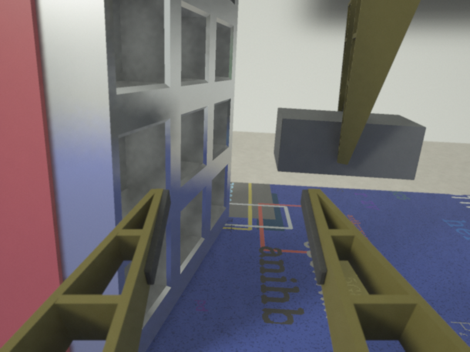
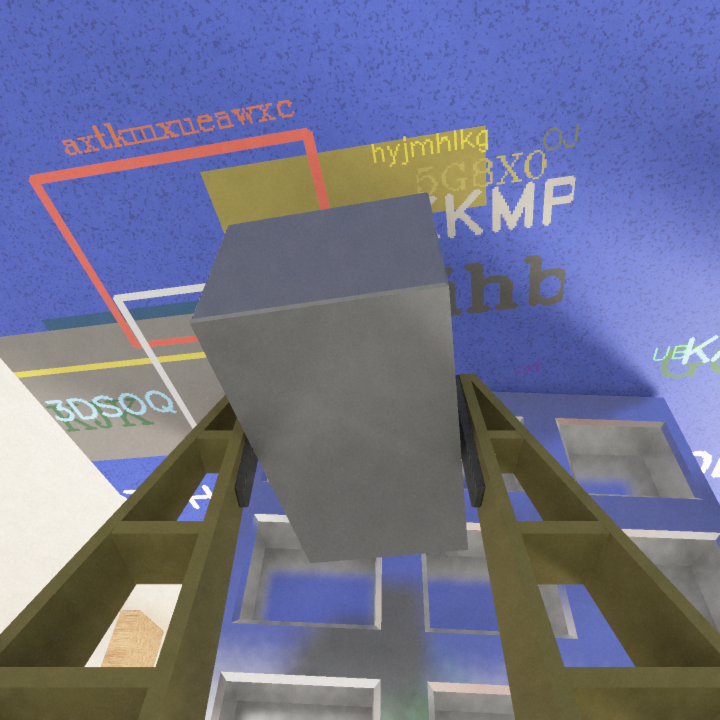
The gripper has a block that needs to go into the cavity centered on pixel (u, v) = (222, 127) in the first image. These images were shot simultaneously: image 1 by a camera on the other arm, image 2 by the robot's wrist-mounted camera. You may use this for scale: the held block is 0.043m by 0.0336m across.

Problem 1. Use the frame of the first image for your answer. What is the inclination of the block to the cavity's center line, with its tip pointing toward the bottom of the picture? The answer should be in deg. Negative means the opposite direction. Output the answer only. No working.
1
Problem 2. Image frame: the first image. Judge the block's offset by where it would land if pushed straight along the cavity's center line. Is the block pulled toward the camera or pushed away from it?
pulled
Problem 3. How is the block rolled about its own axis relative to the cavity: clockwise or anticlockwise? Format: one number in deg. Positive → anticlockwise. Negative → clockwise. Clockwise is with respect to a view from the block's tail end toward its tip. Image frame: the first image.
2
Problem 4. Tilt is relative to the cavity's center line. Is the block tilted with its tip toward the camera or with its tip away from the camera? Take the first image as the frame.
It's tilted 10° with its tip toward the camera.
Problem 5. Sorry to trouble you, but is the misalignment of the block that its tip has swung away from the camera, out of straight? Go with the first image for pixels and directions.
No
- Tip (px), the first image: [277, 137]
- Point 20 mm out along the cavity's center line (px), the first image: [248, 129]
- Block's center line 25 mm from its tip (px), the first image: [315, 139]
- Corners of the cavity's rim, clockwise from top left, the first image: [214, 106], [230, 100], [228, 145], [213, 157]
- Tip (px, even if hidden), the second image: [385, 503]
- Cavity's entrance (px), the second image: [312, 567]
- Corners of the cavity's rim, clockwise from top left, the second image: [258, 518], [377, 523], [375, 623], [238, 617]
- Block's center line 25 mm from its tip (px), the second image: [372, 451]
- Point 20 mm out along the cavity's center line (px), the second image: [309, 539]
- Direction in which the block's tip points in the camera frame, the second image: [0.17, 0.73, 0.66]
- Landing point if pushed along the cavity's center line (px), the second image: [380, 571]
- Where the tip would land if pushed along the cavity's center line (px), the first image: [213, 132]
